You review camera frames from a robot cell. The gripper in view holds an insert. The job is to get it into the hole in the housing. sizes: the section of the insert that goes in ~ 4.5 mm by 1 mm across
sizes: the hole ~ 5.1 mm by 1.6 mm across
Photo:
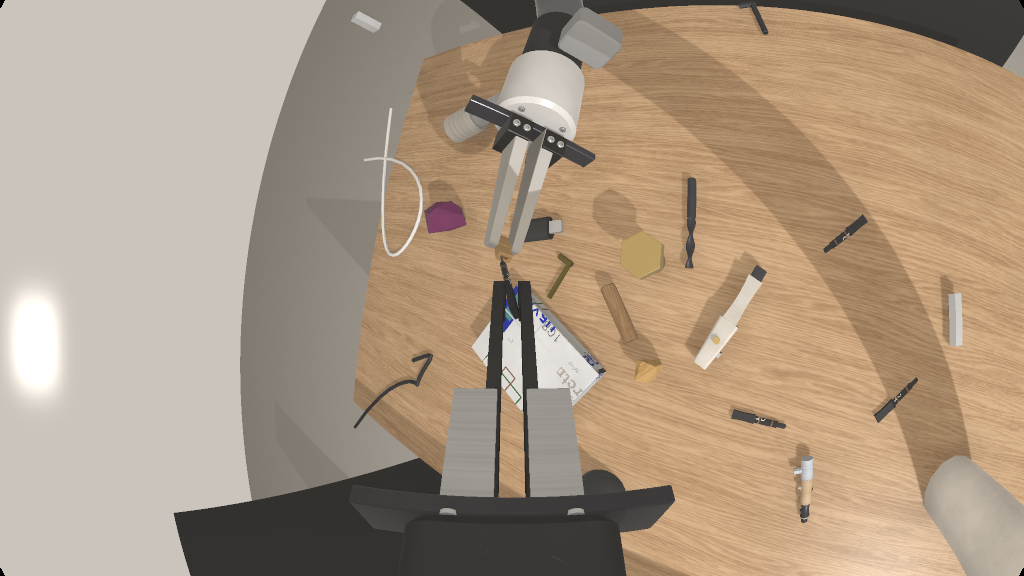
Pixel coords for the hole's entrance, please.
[504, 257]
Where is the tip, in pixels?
[501, 257]
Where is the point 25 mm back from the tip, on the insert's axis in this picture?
[507, 281]
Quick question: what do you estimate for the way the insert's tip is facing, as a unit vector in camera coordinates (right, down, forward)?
[-0.15, -0.59, 0.79]
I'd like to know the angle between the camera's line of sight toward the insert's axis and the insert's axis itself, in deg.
32°
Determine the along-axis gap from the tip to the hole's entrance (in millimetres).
1.3 mm
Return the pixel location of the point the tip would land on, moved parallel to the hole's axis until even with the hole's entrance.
[501, 256]
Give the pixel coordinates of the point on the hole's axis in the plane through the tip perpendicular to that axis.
[504, 258]
